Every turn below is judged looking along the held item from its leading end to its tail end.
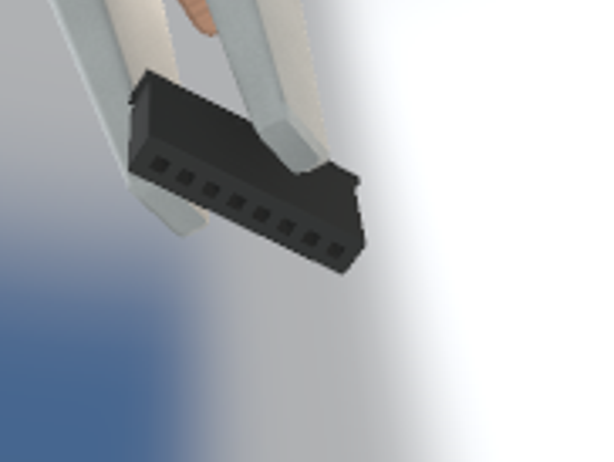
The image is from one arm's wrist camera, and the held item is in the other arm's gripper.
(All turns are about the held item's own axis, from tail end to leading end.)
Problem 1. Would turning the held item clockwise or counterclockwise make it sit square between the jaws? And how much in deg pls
28° clockwise
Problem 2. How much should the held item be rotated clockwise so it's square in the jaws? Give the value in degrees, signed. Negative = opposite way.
28
